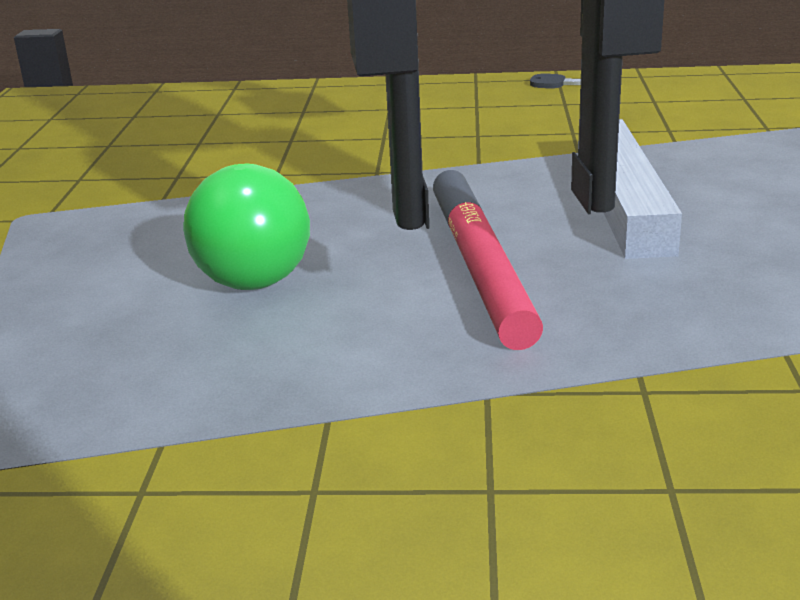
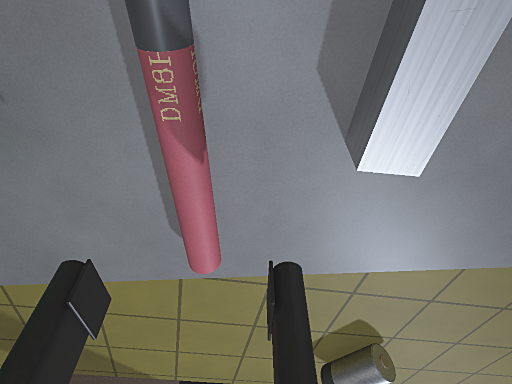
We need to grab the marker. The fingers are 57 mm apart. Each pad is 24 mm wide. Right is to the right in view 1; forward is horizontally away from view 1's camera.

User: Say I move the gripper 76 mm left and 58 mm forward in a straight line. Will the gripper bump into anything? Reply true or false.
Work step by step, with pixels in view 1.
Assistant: Path of the gripper's tip: [502, 209] to [306, 162]
Height above the table: 41 mm to 41 mm
After 52 mm, a finger hits the ball at [288, 183].
Answer: true
